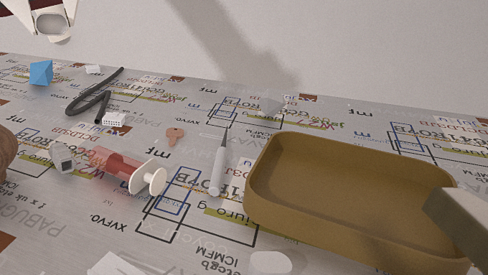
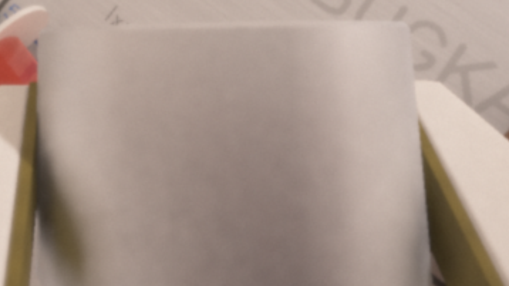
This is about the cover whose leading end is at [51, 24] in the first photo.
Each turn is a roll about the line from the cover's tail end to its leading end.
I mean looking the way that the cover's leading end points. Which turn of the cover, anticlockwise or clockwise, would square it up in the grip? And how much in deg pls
clockwise, 14.7°
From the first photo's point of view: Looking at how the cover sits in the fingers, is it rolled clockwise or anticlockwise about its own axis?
clockwise
